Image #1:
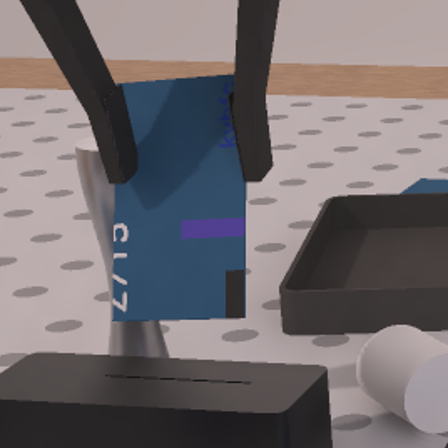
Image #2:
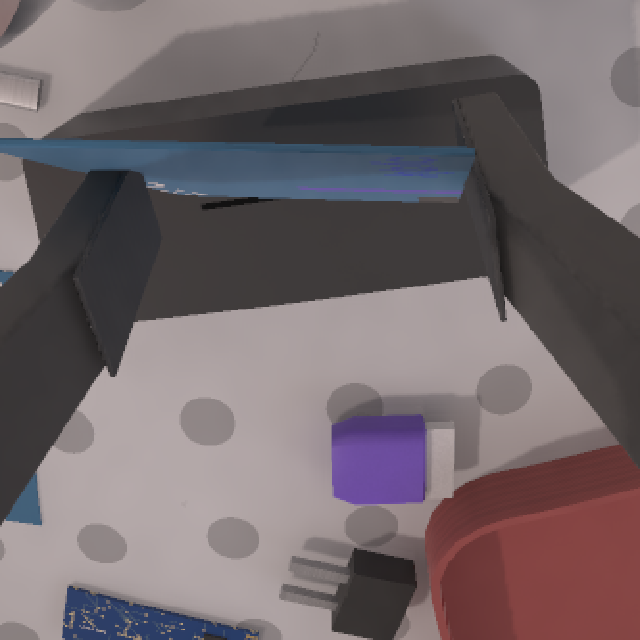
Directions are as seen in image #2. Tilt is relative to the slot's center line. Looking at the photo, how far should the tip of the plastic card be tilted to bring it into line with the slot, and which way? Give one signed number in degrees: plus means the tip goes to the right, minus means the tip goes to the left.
-6°

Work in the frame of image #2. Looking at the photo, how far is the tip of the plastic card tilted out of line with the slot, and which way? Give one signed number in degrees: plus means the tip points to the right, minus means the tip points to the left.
6°

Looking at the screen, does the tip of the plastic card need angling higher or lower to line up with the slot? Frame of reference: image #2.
Higher

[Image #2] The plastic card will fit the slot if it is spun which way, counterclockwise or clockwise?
counterclockwise

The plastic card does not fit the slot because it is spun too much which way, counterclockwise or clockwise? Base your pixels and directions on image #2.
clockwise

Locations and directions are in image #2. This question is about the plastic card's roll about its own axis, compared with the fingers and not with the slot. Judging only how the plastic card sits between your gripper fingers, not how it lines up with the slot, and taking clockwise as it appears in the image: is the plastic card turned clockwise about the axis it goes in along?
Yes

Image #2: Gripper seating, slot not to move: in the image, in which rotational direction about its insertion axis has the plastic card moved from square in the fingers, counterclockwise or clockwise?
Clockwise

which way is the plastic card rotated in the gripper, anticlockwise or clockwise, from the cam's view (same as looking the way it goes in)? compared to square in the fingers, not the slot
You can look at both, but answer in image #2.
clockwise

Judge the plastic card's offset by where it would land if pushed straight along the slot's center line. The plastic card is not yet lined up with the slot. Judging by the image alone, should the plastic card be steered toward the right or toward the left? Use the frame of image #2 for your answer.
Toward the right

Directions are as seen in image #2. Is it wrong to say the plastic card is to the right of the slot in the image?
Yes

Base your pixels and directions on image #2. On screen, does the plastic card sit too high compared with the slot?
Yes
